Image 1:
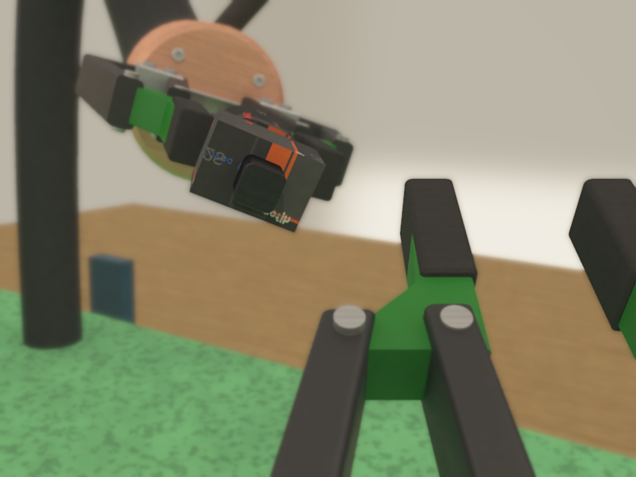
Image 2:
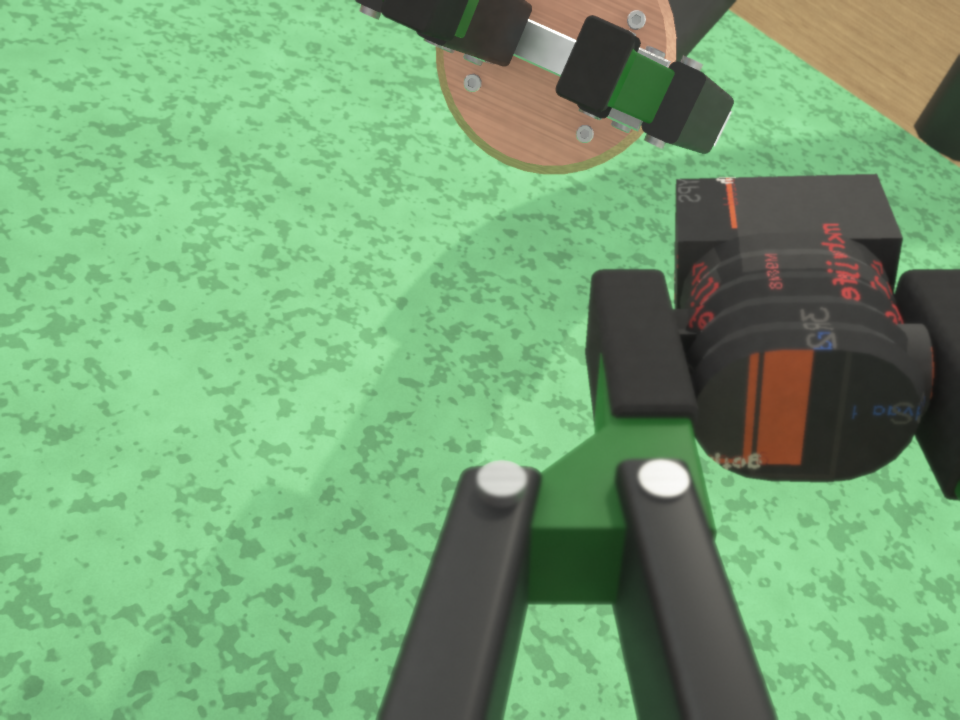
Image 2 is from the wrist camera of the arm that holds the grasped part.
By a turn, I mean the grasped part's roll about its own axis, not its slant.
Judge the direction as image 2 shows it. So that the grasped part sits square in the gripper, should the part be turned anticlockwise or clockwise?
Clockwise
